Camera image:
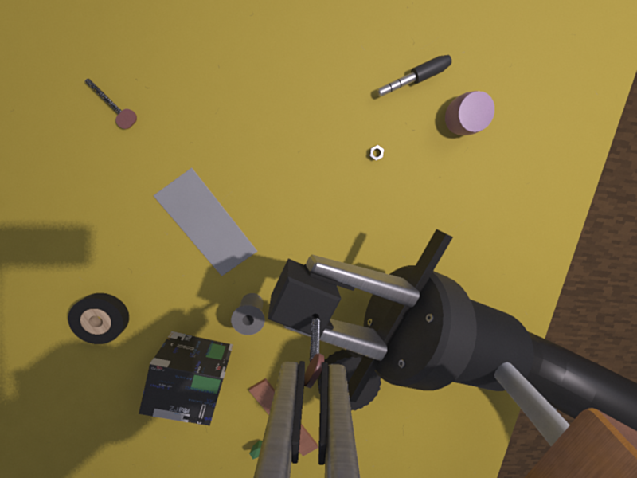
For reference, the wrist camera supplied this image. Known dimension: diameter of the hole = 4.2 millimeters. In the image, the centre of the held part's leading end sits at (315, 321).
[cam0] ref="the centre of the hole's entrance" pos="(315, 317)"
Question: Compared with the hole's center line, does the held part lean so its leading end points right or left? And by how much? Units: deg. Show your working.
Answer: Leading end at (315, 321)
30 mm back along its center line: (313, 365)
If it were straight, that would be at (322, 358)
The difference has a component of 9.4 px left
At about 2.45 px/mm, that's 9.4 / 2.45 = 3.8 mm
Its back end leans asin(3.8 / 30) = 7° that way, so its leading end points right
Answer: right, 7°
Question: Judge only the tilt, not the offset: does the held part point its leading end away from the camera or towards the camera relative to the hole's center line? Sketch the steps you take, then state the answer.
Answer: If it were straight, the held part would be seen about 30° from end-on
It's seen about 36° from end-on
Its back end leans 36 - 30 = 6° away from the camera, so its leading end points towards the camera
Answer: towards
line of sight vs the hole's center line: 29°
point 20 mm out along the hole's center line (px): (318, 339)
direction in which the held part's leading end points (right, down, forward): [0.02, -0.38, 0.93]
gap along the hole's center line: 4.1 mm
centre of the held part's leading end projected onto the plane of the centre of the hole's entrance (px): (315, 317)
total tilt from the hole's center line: 9°
